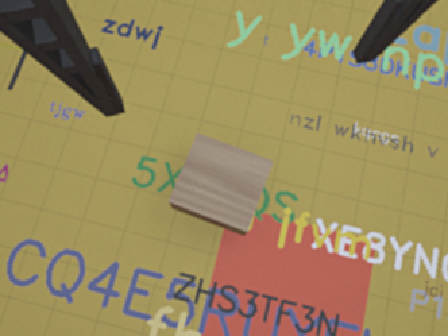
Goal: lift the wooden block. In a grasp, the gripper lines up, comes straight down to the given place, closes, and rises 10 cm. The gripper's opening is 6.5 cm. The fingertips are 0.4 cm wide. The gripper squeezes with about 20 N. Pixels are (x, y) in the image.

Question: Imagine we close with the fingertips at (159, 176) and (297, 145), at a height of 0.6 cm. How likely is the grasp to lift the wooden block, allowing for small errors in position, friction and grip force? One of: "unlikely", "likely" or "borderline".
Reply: unlikely
